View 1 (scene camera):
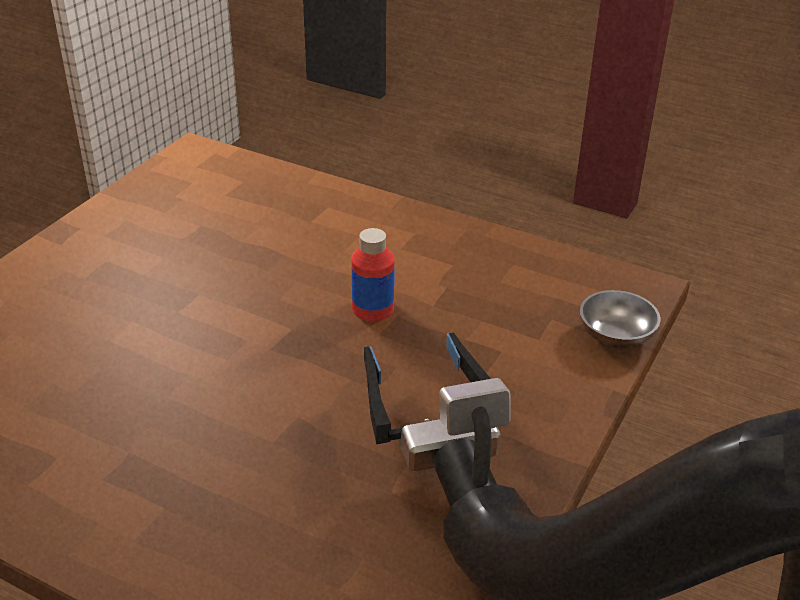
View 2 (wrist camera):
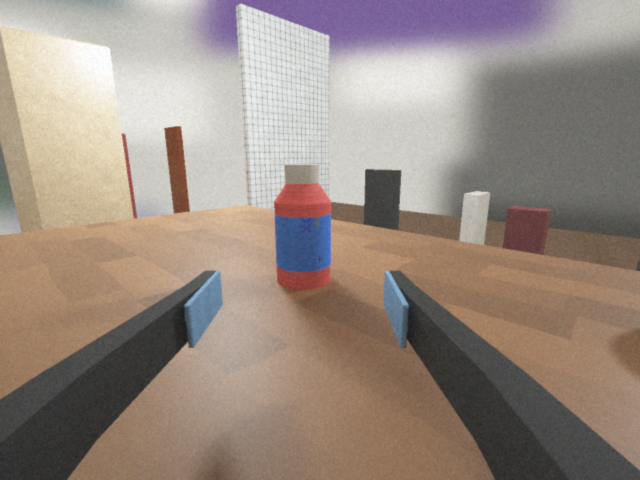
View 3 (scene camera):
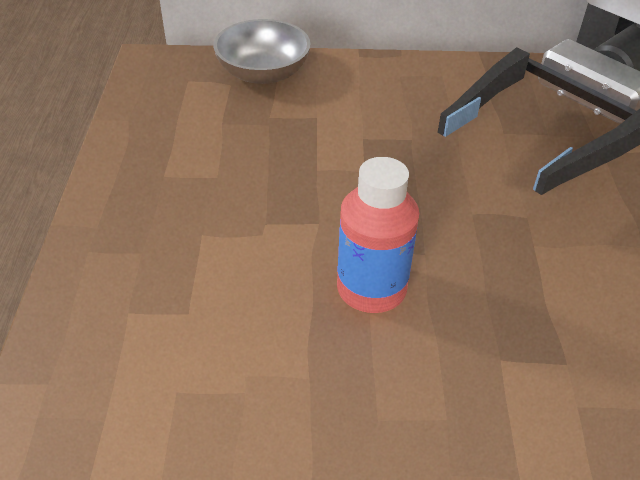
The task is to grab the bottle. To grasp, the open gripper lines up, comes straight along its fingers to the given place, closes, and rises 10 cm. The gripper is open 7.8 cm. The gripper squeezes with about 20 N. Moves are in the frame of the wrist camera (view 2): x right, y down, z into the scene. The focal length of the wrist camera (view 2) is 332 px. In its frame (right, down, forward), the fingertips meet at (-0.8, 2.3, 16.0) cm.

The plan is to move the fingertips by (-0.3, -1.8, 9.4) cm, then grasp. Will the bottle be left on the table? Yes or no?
Yes

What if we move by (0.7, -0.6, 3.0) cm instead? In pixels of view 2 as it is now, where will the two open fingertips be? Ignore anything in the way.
(250, 269) and (386, 269)

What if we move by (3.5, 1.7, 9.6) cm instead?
(304, 292) and (405, 292)

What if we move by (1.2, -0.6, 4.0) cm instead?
(262, 269) and (391, 268)

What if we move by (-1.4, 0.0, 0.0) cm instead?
(192, 287) and (354, 287)

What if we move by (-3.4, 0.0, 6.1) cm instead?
(198, 274) and (315, 274)

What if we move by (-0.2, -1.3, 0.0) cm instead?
(217, 260) and (379, 260)

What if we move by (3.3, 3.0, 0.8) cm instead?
(291, 345) and (445, 345)

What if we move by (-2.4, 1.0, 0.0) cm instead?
(171, 308) and (333, 308)
